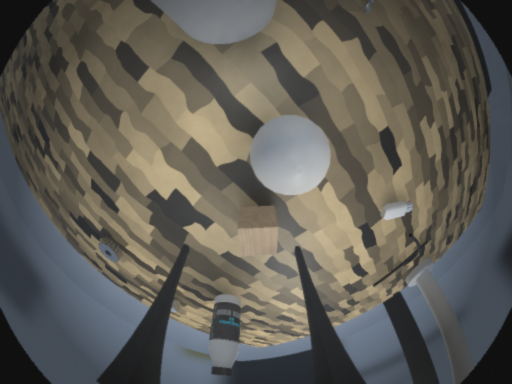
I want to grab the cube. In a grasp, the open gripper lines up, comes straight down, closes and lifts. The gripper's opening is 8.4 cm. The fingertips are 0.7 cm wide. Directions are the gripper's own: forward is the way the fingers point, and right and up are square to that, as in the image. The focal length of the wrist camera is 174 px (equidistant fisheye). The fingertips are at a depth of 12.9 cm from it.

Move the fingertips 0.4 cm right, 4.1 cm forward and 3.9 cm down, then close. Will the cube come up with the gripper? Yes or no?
No
